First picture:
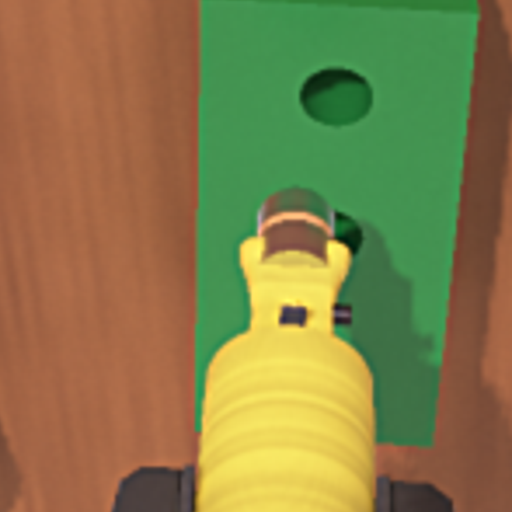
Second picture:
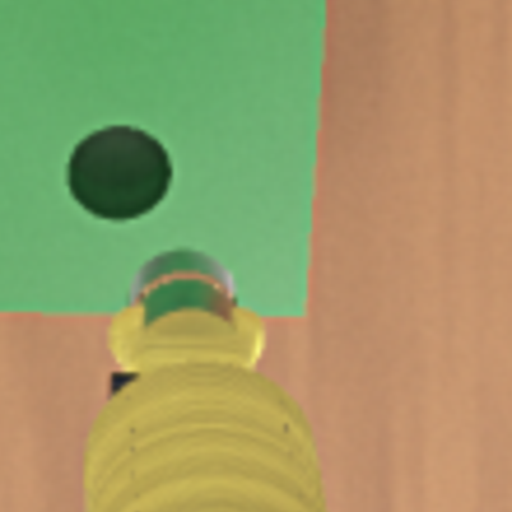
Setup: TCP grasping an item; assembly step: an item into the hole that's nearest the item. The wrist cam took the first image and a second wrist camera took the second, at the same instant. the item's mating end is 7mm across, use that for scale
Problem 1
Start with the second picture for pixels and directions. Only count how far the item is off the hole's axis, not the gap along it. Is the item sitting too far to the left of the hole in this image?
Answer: No
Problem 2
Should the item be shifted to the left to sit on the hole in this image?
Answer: Yes
